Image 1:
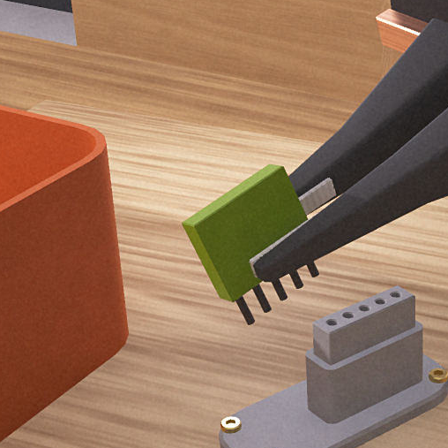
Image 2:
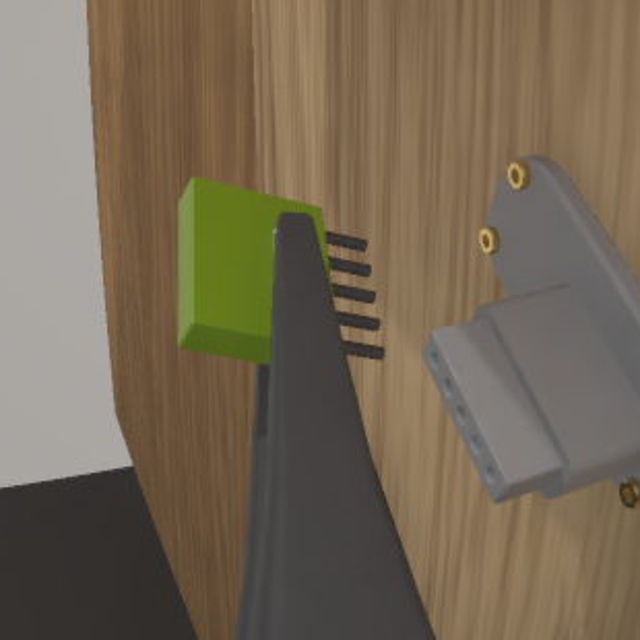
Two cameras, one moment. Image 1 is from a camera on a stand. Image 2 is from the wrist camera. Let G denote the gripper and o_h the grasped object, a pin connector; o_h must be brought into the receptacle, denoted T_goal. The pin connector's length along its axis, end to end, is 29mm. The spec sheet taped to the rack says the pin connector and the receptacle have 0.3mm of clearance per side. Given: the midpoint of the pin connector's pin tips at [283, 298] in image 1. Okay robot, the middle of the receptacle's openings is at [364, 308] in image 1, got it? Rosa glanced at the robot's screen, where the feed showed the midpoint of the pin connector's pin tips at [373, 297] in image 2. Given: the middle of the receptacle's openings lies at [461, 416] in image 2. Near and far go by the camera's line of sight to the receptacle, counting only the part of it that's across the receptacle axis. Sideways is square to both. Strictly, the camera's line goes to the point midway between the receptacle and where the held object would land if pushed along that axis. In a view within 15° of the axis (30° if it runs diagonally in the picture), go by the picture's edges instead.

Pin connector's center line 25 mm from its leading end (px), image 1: [240, 209]
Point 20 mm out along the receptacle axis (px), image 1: [363, 236]
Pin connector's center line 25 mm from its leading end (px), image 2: [214, 264]
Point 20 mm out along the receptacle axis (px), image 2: [335, 449]
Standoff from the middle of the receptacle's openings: 8 mm
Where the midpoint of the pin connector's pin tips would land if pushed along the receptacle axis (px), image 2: [419, 287]
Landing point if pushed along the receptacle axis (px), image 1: [285, 326]
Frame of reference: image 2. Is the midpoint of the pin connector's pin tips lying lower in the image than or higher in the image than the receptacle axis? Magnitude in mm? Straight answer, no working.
Higher, 20 mm
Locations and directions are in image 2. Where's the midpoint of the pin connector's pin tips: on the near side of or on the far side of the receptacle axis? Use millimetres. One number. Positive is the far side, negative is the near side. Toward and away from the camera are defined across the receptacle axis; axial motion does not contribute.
4
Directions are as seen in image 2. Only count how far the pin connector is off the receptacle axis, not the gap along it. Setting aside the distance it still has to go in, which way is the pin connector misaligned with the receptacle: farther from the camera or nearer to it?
Farther
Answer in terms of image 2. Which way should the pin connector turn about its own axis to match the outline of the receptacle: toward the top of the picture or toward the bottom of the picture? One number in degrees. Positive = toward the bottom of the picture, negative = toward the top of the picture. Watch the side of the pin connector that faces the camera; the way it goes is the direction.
0
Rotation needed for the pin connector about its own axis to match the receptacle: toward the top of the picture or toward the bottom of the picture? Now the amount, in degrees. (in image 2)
0°
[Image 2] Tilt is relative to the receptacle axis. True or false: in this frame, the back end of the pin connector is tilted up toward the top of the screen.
True
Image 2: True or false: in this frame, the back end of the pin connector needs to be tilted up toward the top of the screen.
False
